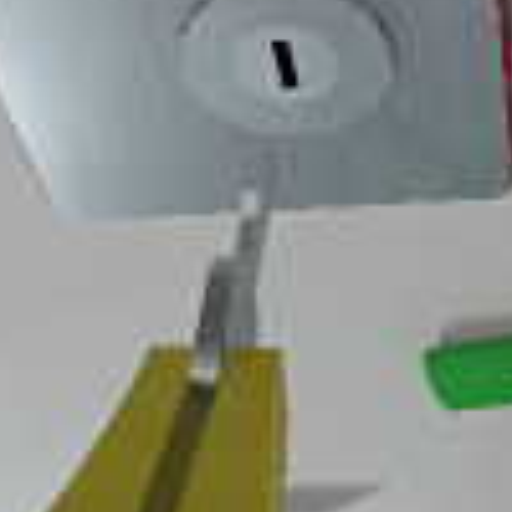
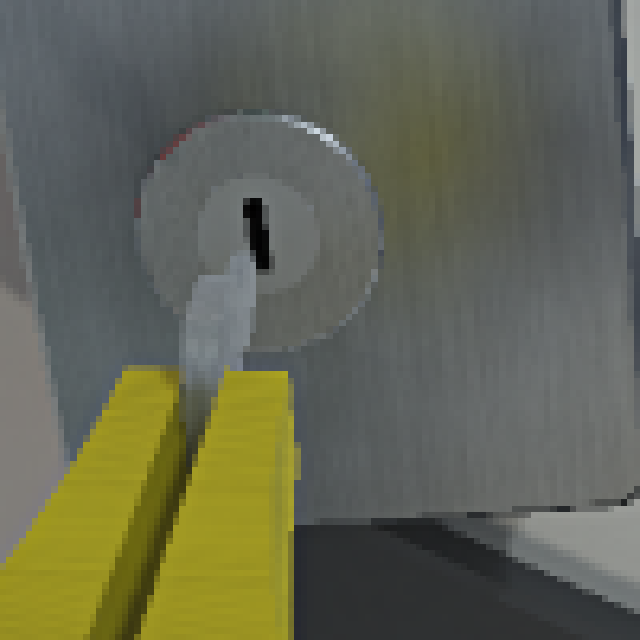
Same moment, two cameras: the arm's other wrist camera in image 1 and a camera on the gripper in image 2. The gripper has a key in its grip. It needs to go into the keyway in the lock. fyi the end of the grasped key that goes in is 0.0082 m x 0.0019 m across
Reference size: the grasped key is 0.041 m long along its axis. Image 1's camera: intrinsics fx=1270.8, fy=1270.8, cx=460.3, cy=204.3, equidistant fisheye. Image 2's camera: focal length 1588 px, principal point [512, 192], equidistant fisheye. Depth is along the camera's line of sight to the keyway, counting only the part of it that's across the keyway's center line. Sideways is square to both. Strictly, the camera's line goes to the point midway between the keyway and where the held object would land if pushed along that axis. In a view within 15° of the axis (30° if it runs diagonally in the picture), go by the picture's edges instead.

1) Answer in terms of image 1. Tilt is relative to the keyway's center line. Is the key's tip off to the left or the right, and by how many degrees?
The right, 3°
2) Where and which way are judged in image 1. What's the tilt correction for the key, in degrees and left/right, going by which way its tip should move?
3° left
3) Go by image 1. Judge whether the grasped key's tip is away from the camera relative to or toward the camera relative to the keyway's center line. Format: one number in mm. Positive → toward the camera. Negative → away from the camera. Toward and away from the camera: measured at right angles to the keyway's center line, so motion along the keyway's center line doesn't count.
0
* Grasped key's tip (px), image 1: [269, 139]
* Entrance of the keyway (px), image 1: [285, 65]
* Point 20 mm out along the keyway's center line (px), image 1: [271, 183]
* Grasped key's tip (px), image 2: [247, 280]
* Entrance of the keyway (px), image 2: [257, 235]
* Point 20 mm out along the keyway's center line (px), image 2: [229, 296]
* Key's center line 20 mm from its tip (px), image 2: [227, 349]
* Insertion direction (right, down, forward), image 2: [0.00, -0.28, 0.96]
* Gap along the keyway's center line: 13 mm
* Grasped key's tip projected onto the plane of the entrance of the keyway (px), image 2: [265, 240]
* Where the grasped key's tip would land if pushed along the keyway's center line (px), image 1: [279, 62]
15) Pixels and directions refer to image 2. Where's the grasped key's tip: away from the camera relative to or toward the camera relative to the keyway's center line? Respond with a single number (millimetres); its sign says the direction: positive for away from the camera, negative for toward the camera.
0
